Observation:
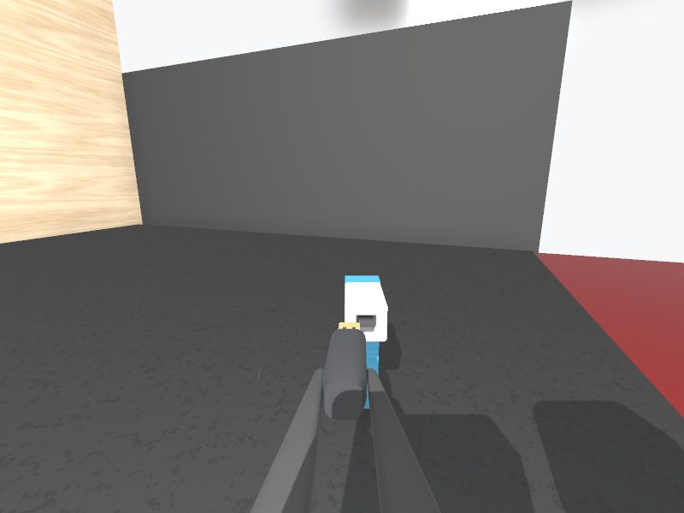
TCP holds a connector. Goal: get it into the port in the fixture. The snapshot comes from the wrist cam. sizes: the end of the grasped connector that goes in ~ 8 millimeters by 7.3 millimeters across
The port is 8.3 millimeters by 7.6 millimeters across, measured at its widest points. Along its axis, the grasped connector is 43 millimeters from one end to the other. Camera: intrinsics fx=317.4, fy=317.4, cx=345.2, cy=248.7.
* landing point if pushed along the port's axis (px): (349, 321)
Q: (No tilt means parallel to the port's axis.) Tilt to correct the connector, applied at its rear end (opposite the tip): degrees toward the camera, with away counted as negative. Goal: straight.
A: -4°
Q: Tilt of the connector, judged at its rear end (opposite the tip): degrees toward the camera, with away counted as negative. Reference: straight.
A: 4°
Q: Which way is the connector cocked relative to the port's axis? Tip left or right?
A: right
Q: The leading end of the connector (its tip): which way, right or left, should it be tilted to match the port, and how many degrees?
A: Left, 2°
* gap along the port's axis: 8.4 mm
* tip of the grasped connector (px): (349, 331)
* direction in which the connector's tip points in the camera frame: [0.05, -0.16, 0.99]
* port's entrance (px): (366, 323)
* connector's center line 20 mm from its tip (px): (347, 356)
